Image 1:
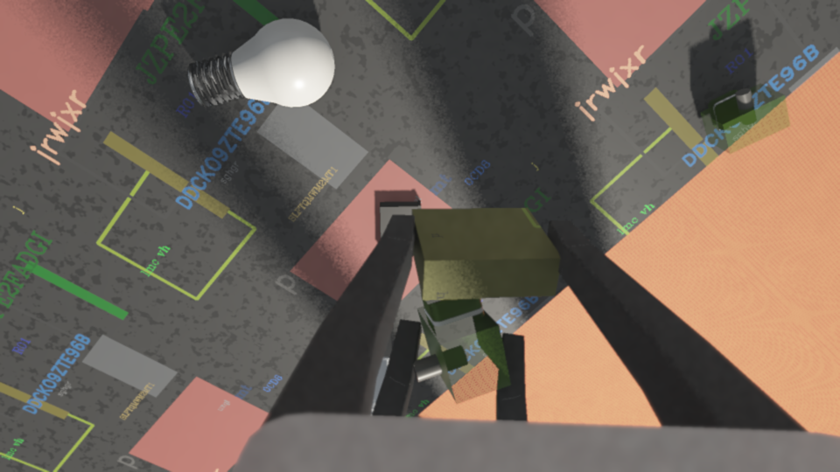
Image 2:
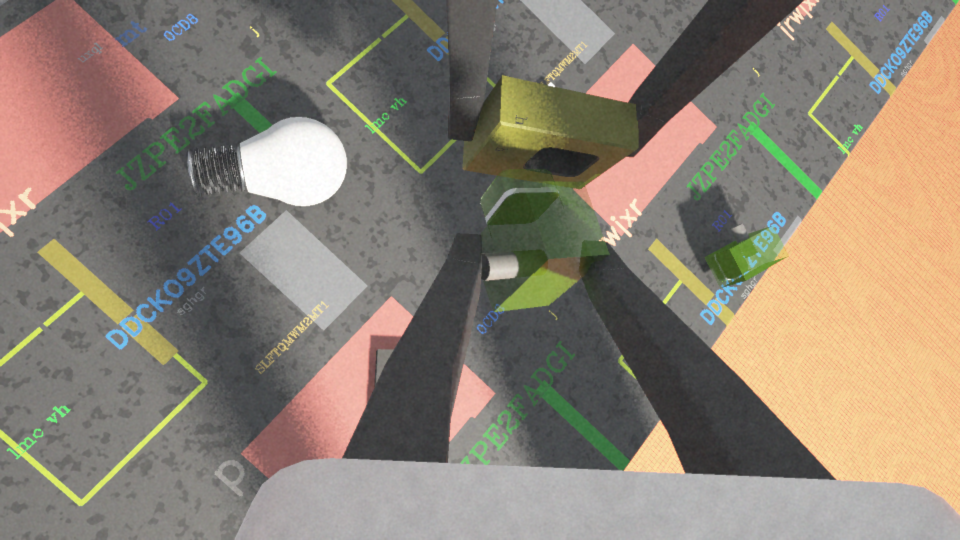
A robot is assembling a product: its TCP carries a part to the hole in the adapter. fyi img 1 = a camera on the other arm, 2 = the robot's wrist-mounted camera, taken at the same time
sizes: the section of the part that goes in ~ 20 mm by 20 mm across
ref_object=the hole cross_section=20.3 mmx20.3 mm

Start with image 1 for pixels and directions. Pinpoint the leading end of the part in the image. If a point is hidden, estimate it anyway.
(448, 289)
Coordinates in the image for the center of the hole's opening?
(491, 269)
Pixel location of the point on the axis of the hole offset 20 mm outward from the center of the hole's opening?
(486, 312)
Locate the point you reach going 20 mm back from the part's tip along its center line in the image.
(459, 335)
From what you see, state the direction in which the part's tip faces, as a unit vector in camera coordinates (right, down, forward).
[-0.23, -0.94, -0.25]
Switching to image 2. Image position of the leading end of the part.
(514, 185)
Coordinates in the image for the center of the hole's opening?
(560, 163)
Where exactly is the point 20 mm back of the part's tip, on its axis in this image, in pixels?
(532, 237)
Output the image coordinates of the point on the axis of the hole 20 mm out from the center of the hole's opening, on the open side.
(559, 218)
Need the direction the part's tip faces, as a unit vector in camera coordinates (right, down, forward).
[-0.27, -0.89, 0.36]
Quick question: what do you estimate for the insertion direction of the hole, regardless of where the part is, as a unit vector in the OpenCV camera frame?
[0.04, -0.97, 0.23]
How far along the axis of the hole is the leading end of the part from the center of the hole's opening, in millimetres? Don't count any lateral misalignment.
10.0 mm
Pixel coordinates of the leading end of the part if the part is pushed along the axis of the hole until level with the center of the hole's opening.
(515, 157)
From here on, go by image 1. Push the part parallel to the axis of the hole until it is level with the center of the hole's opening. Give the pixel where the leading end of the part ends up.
(450, 267)
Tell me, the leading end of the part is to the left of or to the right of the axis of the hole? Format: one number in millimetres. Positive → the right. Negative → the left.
-15.6
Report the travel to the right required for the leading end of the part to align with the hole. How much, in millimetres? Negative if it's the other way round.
15.6
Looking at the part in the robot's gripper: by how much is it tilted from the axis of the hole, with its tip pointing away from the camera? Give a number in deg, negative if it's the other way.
10
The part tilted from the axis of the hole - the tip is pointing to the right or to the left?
Left
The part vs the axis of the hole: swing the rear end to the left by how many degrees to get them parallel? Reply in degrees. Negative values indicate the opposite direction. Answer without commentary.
18
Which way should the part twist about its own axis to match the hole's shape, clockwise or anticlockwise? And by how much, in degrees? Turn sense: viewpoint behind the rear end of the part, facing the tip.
Anticlockwise, 7 degrees
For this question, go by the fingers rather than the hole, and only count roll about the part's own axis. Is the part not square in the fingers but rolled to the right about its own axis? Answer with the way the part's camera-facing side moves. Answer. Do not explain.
Yes
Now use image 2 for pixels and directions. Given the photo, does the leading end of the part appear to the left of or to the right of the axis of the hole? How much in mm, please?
Left, 15.2 mm
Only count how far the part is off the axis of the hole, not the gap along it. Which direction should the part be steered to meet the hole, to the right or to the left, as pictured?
It should be steered to the right.
